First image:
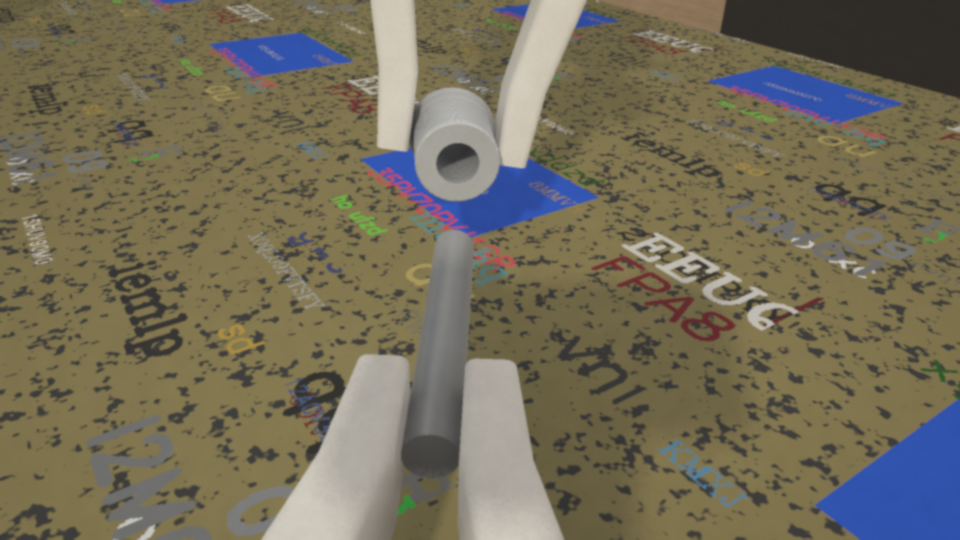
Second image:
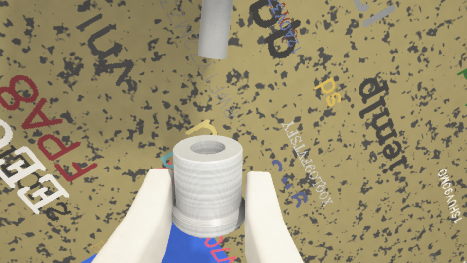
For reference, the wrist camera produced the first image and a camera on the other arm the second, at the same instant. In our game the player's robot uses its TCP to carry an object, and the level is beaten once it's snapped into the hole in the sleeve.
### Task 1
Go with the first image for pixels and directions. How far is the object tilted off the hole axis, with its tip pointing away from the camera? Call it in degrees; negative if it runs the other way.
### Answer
+2
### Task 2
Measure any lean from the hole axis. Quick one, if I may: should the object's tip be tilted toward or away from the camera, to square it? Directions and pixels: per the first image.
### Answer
Toward
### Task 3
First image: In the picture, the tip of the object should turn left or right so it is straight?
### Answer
left
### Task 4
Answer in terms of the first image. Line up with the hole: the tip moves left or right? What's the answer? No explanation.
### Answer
right
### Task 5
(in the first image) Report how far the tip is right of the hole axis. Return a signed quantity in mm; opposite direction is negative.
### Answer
-4.0
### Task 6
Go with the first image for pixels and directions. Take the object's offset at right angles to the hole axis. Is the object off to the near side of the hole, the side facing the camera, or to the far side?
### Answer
far
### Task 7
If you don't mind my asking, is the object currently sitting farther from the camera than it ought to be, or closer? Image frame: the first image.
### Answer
farther
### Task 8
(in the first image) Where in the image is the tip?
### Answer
(454, 247)
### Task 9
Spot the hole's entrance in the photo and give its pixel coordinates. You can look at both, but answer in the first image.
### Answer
(457, 163)
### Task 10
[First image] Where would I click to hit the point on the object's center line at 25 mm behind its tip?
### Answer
(447, 305)
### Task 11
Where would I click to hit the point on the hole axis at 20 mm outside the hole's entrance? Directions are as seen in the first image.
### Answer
(463, 196)
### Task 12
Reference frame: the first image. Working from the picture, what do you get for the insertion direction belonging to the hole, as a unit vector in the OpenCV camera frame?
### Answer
[-0.10, -0.51, 0.86]
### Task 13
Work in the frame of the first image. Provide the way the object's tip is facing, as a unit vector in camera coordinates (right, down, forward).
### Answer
[0.01, -0.50, 0.87]
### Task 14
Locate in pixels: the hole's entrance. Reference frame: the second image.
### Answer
(207, 147)
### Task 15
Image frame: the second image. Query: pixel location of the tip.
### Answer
(211, 56)
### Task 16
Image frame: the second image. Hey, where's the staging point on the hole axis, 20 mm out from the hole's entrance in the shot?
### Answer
(206, 85)
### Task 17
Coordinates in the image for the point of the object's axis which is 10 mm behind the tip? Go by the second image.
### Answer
(215, 23)
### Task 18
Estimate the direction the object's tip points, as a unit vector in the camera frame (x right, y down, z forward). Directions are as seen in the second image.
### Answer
[-0.13, 0.93, 0.33]
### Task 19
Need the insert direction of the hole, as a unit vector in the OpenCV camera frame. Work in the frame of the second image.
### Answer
[-0.01, 0.94, 0.35]
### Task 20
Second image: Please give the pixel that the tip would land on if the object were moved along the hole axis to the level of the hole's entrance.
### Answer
(213, 135)
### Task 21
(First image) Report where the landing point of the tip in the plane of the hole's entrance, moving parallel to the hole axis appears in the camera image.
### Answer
(447, 197)
